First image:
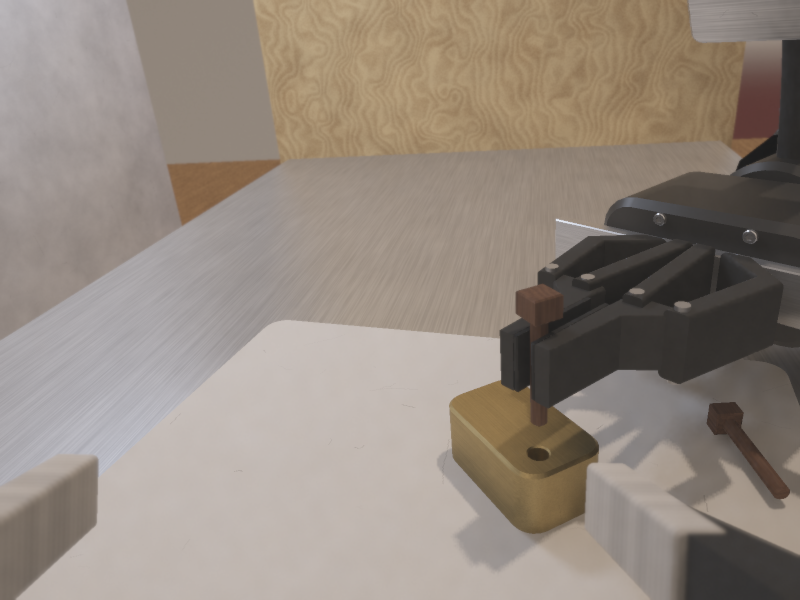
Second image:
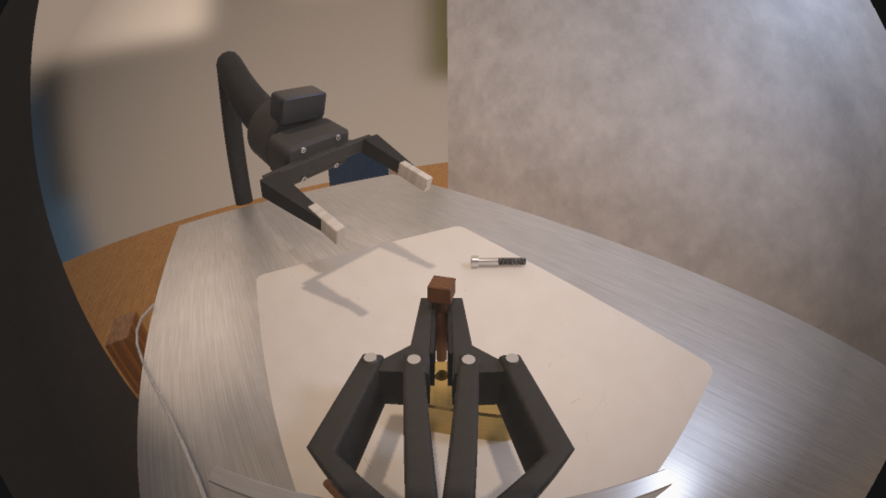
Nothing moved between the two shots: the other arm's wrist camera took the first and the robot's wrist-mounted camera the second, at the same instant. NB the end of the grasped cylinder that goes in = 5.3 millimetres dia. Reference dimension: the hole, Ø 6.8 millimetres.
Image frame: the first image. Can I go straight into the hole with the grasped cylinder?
Yes. It's lined up and straight, so guide it straight in.
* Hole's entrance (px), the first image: (538, 453)
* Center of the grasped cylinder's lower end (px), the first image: (538, 422)
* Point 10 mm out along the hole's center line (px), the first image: (538, 428)
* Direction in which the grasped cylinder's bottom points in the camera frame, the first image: [0.09, 0.91, 0.42]
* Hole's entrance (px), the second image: (441, 375)
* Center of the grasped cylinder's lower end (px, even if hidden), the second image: (441, 359)
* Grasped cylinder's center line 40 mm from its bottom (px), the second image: (441, 292)
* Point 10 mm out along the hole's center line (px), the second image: (441, 362)
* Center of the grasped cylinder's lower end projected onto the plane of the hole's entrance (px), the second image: (441, 375)
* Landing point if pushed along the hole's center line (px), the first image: (538, 453)
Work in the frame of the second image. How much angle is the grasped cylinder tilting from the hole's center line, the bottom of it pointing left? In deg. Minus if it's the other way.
1
